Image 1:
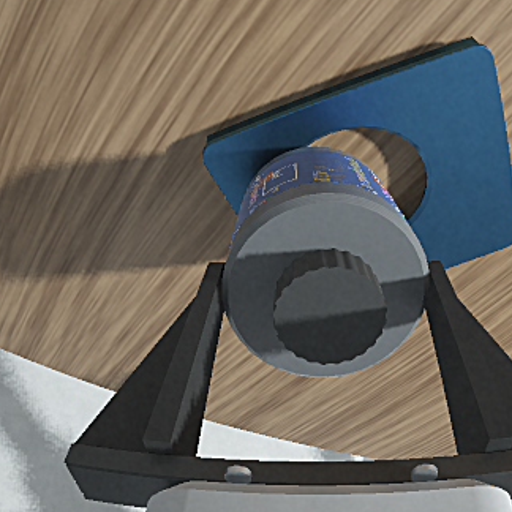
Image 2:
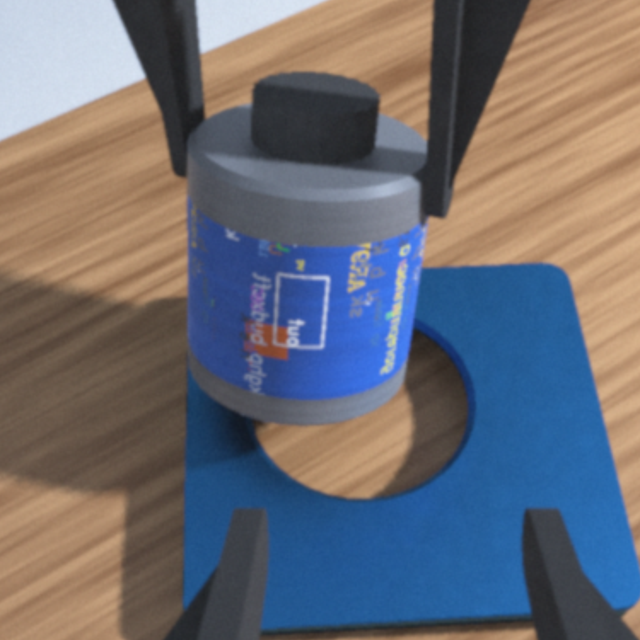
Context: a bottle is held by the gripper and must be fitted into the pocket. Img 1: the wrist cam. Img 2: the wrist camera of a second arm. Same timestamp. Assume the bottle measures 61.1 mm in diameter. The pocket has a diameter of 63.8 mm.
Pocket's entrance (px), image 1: (355, 194)
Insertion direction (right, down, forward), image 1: [-0.06, -0.64, 0.76]
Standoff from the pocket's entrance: 11.9 mm
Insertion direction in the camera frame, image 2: [0.00, 0.53, 0.85]
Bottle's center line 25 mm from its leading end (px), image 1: (319, 242)
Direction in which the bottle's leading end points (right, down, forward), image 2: [-0.07, 0.81, 0.58]
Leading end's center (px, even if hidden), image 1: (315, 219)
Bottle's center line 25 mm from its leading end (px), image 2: (302, 287)
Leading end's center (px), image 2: (296, 364)

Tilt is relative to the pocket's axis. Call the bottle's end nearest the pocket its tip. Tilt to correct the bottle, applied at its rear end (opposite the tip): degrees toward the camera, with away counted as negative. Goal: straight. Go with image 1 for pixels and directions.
-22°
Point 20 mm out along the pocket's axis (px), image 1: (363, 226)
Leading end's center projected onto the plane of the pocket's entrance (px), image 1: (312, 200)
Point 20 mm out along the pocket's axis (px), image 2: (361, 358)
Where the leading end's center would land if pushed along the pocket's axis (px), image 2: (297, 387)
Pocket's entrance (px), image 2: (359, 397)

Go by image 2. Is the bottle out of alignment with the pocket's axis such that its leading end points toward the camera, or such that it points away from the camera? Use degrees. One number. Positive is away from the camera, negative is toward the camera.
-22

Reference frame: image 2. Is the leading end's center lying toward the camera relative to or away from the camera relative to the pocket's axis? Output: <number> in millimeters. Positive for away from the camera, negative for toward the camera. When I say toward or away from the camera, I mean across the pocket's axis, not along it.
3.3
